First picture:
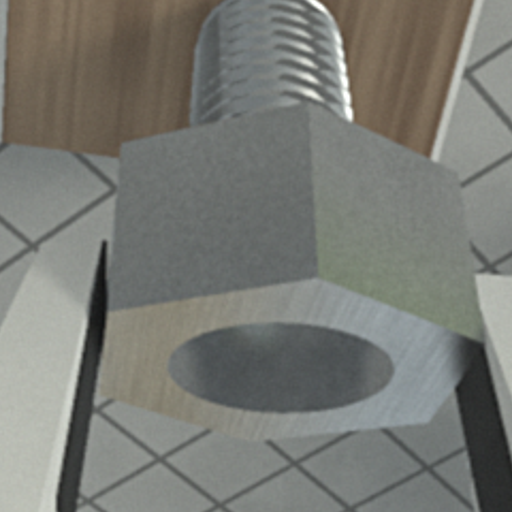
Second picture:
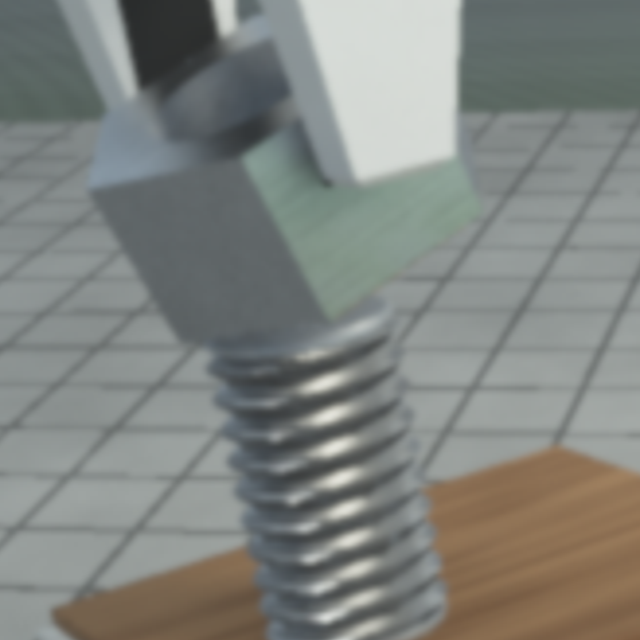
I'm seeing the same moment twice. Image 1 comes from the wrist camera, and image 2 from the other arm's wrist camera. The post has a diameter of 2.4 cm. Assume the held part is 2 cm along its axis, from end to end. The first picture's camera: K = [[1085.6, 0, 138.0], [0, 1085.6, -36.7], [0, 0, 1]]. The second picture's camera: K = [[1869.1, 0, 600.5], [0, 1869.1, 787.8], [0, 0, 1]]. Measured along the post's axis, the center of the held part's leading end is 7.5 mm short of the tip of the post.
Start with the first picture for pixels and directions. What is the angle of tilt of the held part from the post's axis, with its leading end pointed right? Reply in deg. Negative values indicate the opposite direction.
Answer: -0.4

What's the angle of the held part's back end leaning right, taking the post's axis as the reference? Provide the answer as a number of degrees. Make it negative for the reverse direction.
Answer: 0.4

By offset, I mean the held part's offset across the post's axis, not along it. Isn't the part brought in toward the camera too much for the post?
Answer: Yes

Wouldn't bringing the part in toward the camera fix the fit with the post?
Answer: No

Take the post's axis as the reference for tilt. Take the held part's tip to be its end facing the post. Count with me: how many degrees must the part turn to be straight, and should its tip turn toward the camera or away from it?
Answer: 20.1 degrees, away from the camera.

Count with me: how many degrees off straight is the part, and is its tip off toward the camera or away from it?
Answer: 20.1 degrees, toward the camera.
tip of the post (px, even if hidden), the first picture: (272, 206)
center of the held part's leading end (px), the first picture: (274, 204)
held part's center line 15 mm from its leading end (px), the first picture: (278, 323)
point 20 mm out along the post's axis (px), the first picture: (275, 322)
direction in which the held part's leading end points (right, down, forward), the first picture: [0.06, -0.74, 0.67]
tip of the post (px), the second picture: (296, 317)
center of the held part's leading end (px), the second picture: (330, 240)
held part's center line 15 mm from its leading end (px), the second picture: (269, 125)
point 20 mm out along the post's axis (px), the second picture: (261, 143)
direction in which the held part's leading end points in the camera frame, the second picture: [0.36, 0.69, 0.63]
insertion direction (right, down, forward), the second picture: [0.13, 0.88, 0.46]
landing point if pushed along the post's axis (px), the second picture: (342, 303)
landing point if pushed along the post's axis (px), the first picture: (273, 166)
